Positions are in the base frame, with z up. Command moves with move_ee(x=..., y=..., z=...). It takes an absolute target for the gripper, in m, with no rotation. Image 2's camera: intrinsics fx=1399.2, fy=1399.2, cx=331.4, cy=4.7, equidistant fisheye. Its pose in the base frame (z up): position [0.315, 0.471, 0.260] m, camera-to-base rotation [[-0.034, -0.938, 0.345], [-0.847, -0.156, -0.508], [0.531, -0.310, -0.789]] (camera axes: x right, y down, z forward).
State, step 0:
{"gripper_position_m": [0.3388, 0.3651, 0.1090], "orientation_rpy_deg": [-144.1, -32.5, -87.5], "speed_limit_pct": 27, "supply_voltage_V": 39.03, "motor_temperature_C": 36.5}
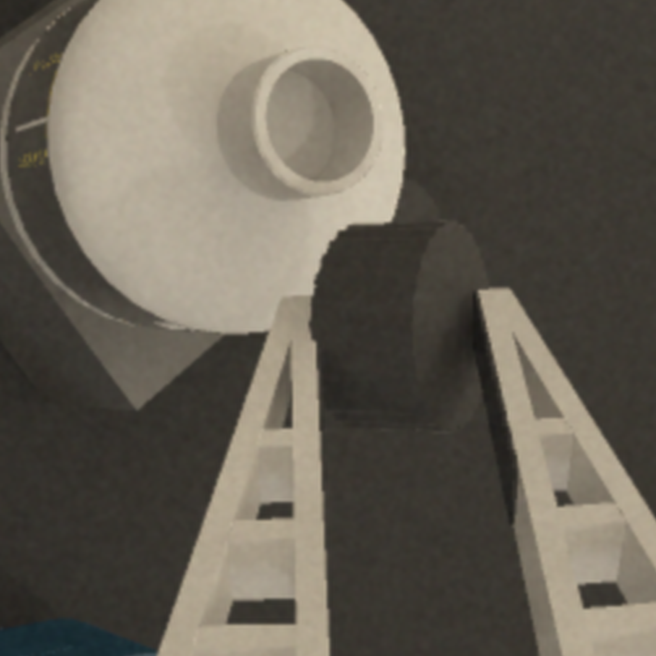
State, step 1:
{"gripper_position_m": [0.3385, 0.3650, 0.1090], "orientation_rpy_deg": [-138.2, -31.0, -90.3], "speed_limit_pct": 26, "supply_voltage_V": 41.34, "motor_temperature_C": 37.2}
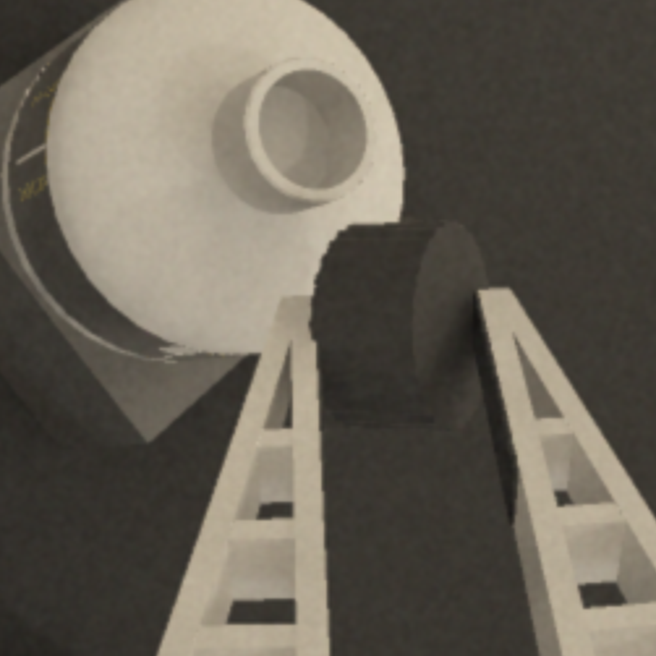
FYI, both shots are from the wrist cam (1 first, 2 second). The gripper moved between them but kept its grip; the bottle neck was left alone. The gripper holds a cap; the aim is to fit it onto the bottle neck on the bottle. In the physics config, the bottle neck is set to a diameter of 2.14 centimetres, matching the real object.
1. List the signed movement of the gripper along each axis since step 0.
[-0.0003, -0.0001, 0.0000]

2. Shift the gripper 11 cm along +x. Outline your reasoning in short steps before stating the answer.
Now at [0.3385, 0.3650, 0.1090]
Move by [0.1100, 0.0000, 0.0000]
x: 0.3385 + 0.1100 = 0.4485
y: 0.3650 + 0.0000 = 0.3650
z: 0.1090 + 0.0000 = 0.1090
Answer: move_ee(x=0.4485, y=0.3650, z=0.1090)
